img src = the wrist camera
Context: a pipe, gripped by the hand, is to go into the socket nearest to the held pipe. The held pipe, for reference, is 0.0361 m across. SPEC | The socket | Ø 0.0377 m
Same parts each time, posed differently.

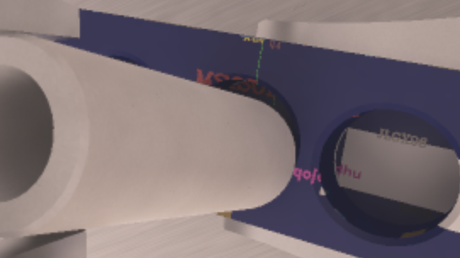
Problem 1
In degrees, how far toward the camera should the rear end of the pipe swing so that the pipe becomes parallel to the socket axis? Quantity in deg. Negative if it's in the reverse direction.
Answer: -2
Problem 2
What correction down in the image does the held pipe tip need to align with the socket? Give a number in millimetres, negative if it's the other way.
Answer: -5.0
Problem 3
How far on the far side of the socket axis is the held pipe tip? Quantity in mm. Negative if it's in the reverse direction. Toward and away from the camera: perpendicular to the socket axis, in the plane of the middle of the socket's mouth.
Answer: -0.5

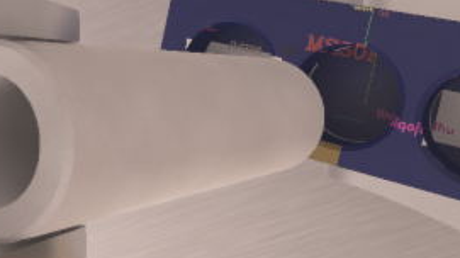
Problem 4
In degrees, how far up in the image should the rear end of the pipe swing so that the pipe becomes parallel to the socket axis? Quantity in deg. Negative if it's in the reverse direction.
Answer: 0
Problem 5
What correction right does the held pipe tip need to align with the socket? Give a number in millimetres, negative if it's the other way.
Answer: 11.0
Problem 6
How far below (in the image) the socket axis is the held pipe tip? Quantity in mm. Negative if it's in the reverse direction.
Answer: 5.7

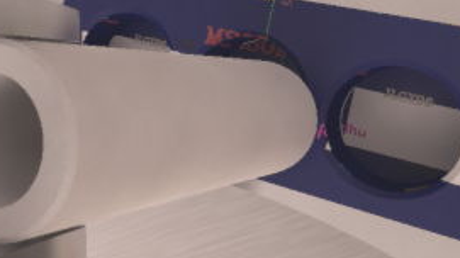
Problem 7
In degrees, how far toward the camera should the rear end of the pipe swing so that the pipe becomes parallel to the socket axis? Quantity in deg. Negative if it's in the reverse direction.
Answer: 3
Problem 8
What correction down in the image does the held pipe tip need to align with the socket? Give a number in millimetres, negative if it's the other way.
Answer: -8.2
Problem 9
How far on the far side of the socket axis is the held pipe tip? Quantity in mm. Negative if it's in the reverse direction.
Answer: -6.2

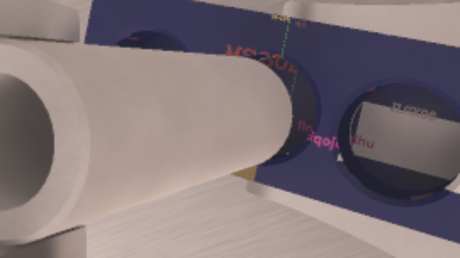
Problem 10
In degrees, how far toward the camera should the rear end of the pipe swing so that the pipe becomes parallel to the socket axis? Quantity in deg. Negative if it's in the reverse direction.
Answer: 0
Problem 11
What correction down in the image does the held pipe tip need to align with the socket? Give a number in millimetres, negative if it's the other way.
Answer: -0.7
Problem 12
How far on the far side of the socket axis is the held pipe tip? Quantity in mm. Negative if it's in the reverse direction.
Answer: 0.0

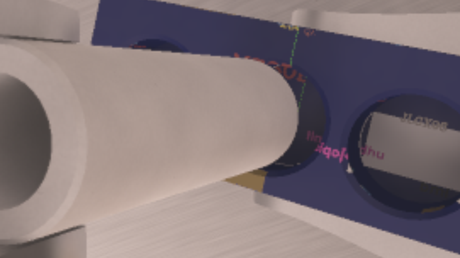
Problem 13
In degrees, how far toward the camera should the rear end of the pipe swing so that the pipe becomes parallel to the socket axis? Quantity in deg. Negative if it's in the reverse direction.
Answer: 0
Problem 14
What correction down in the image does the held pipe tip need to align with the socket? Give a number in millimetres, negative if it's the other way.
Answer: 2.2
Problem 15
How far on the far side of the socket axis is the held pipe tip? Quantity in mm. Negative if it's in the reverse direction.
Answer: 0.9

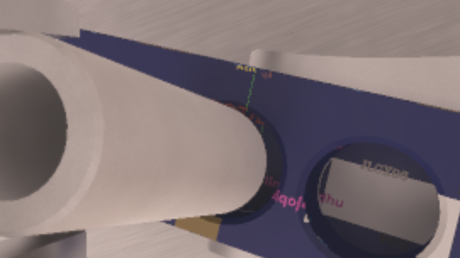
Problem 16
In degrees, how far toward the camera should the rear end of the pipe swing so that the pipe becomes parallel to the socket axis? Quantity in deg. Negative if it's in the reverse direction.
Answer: -5
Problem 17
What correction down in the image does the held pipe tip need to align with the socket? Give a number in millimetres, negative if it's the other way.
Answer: 1.9
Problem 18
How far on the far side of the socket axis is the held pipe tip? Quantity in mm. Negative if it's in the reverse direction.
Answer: 1.5

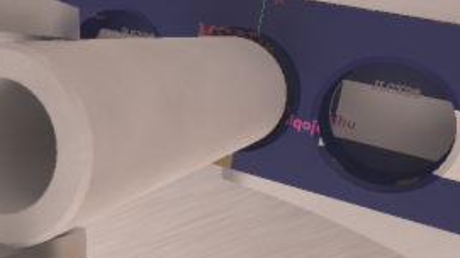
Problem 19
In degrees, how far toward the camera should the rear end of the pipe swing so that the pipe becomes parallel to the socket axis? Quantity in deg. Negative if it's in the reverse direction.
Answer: 1
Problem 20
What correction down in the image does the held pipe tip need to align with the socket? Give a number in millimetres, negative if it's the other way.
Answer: -0.1
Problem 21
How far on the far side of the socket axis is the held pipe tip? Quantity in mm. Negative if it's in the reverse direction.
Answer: 0.4

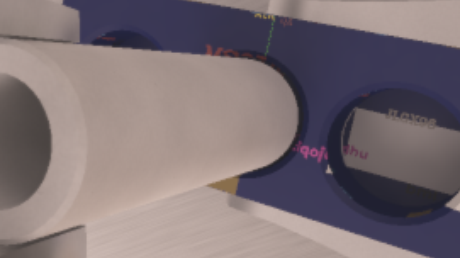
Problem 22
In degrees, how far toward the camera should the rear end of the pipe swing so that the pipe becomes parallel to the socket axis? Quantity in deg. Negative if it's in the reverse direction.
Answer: 0
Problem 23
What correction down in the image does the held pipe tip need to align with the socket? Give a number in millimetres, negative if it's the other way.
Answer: 0.0
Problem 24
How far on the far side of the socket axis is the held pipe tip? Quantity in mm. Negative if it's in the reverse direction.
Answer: 0.0
